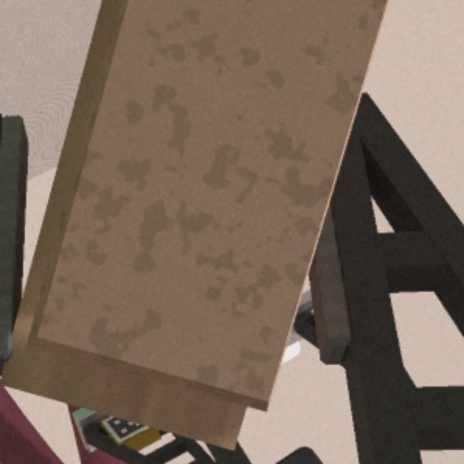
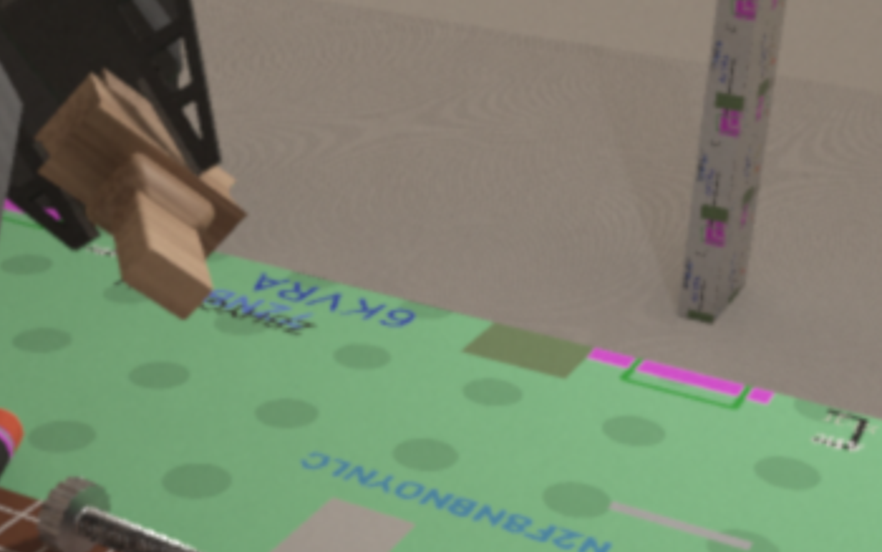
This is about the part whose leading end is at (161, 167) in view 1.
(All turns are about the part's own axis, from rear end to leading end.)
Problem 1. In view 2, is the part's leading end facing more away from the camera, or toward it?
toward
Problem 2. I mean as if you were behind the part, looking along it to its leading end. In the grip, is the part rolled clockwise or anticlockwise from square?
clockwise
